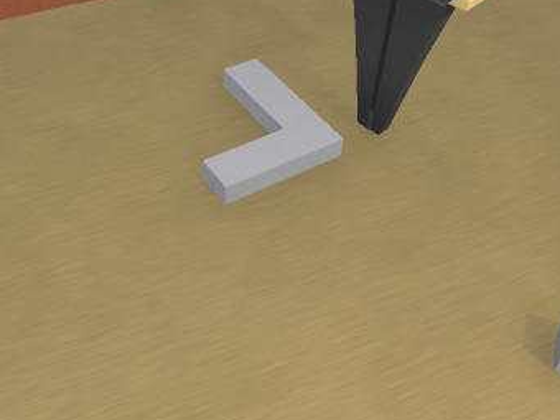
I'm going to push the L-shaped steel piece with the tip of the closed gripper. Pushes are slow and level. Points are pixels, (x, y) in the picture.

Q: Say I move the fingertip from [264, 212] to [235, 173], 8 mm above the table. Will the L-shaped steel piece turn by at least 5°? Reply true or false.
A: true
